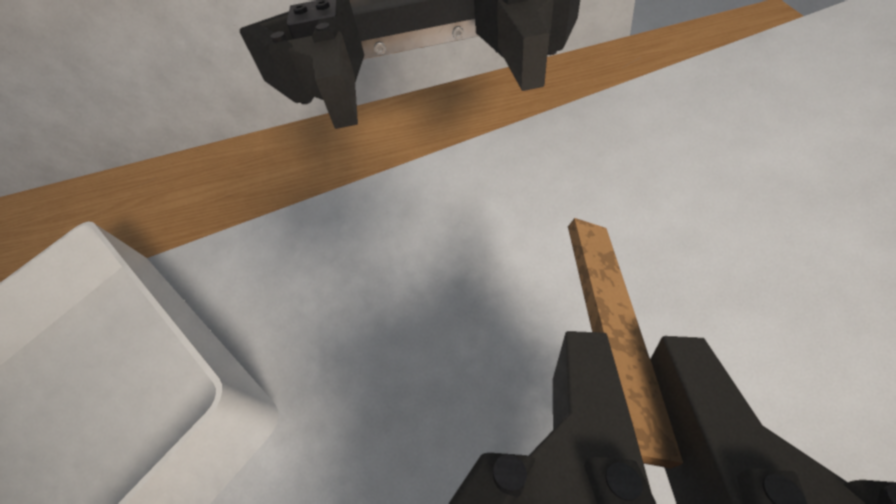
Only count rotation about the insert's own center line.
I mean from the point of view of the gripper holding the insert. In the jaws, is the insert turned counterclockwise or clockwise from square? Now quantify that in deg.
Clockwise, 21°
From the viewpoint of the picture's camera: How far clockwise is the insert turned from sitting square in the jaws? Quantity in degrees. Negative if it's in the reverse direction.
21
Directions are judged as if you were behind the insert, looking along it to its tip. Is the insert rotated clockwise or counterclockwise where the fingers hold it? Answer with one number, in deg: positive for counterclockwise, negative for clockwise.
-21
